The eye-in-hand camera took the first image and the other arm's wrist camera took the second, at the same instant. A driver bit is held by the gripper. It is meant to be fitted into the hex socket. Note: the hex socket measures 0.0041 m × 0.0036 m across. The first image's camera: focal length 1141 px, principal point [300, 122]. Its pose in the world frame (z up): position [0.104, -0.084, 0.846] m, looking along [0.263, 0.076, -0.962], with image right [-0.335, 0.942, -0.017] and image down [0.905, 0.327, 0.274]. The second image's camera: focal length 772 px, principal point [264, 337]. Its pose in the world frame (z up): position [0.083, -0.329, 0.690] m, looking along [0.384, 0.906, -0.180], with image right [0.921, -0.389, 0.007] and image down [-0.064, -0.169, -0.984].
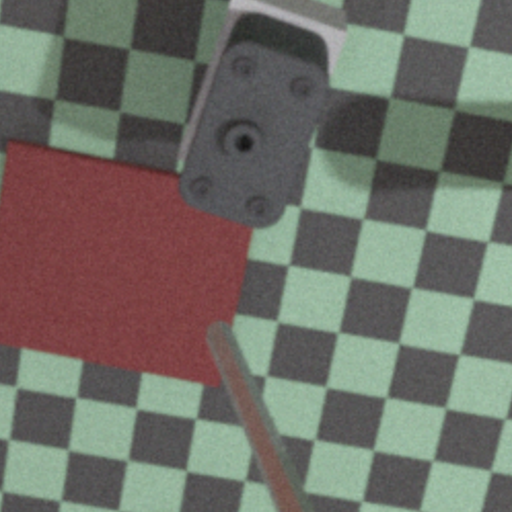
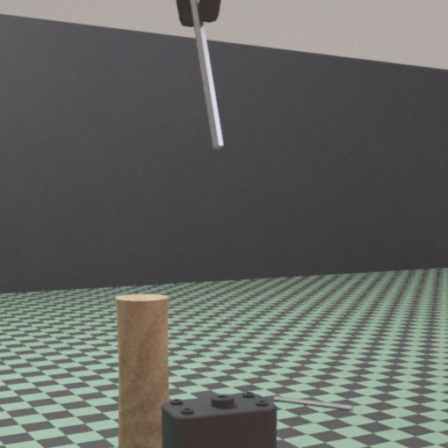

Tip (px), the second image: [218, 147]
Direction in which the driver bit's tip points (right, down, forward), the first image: [-0.26, -0.29, 0.92]
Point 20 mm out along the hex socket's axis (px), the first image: [236, 173]

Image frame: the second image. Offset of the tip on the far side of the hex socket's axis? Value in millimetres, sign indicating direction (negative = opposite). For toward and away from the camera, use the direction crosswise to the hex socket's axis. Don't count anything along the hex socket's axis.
+2
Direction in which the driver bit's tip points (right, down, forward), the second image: [0.16, 0.99, -0.05]

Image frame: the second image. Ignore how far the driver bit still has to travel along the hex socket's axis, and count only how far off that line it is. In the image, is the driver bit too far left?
Yes

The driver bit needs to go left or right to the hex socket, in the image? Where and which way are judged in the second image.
Right
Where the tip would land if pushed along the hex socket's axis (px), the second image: [219, 395]

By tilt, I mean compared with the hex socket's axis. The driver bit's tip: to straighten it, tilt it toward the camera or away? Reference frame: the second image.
Away, by 14°.

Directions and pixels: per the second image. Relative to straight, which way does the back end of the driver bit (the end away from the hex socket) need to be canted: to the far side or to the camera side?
Camera side
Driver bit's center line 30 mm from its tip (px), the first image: [271, 456]

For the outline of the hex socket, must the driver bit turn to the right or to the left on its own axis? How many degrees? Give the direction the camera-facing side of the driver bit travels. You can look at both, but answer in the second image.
Left, 20°

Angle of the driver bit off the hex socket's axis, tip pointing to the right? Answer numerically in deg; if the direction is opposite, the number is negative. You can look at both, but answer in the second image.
+9

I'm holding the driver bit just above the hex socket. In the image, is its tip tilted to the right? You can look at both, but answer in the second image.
Yes
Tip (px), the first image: [217, 331]
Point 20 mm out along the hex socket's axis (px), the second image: [222, 341]
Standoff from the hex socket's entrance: 87 mm
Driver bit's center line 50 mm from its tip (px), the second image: [195, 5]
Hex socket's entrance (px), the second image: [222, 396]
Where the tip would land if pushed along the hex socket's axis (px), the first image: [254, 144]
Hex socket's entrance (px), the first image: [243, 143]

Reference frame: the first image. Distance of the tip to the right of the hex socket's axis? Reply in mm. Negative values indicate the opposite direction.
+2

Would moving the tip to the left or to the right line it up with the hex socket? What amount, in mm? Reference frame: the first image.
Left, 2 mm
